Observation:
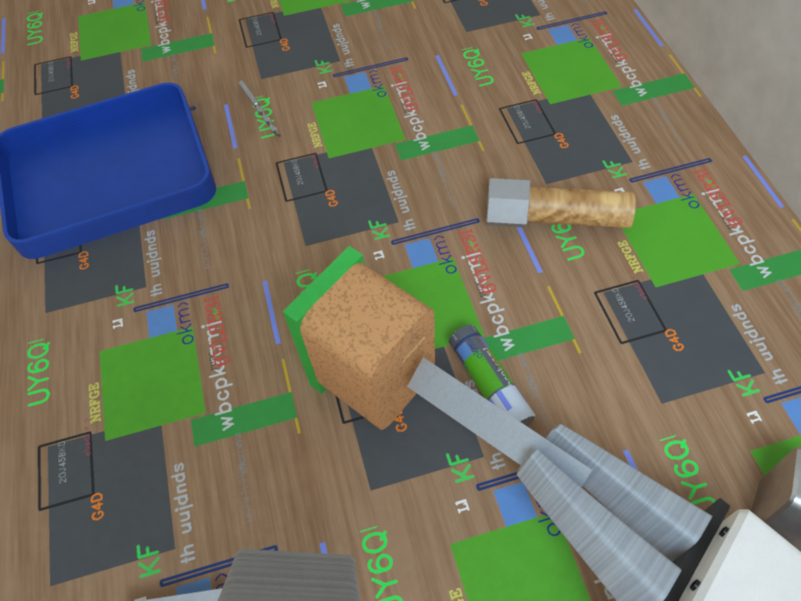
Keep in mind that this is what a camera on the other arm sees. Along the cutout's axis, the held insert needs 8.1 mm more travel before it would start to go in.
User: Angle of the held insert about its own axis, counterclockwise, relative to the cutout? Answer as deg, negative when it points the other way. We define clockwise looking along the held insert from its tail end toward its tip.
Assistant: -22.1

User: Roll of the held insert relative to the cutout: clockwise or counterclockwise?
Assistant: clockwise

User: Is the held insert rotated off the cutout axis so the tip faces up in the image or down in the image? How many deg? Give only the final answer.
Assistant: down, 1.0 degrees

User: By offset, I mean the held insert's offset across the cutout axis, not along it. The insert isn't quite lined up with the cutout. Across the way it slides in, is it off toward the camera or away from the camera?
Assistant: away

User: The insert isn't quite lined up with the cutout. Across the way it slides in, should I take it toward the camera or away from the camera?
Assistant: toward

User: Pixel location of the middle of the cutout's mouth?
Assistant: (414, 344)

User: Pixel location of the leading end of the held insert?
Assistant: (419, 370)

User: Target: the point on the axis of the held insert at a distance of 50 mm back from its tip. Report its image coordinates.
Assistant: (502, 427)

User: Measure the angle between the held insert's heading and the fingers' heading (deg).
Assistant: 7.9 degrees

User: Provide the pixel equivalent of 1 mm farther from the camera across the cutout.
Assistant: 0.6

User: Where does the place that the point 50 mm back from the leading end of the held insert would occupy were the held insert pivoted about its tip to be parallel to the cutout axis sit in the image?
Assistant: (501, 429)

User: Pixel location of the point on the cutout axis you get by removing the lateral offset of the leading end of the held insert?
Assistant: (426, 353)
